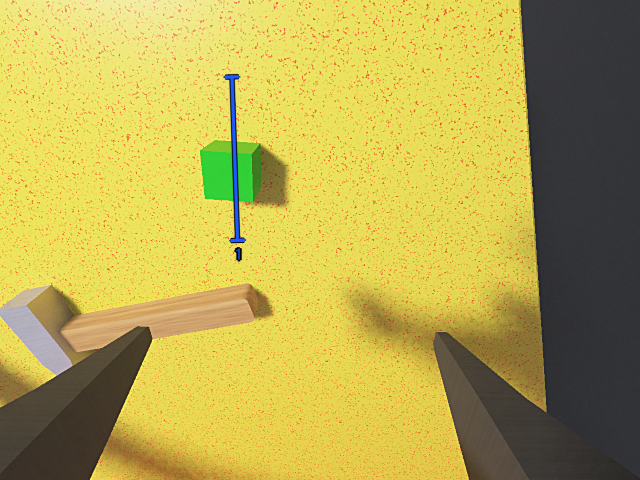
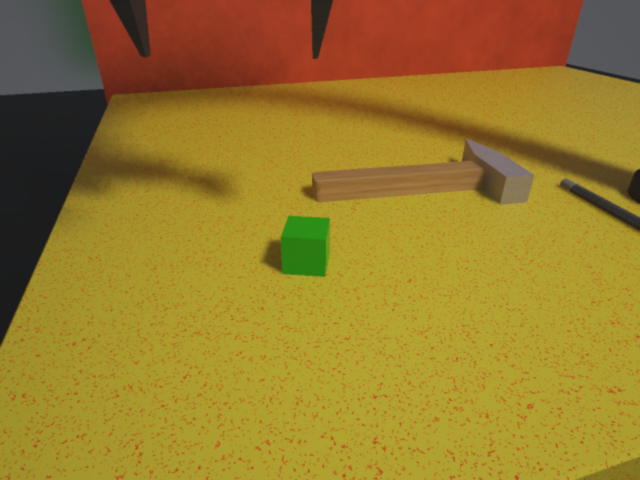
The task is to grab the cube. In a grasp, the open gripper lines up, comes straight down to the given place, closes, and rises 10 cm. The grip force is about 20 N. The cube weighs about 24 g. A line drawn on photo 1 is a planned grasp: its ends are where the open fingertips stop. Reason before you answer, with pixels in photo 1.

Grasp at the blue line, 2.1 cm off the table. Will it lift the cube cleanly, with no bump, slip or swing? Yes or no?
Open fingertips: [237, 240] and [231, 76]
Way in: clear.
The fingers overlap it by 0.9 cm from their tips.
Width at the pads: 2.9 cm
Once gripped, the pads press on it head-on.
Weight: about 24 g
Center of mass: [233, 170], 0.2 cm horizontally from the middle of where it's gripped
The pads can hold that.
Answer: Yes
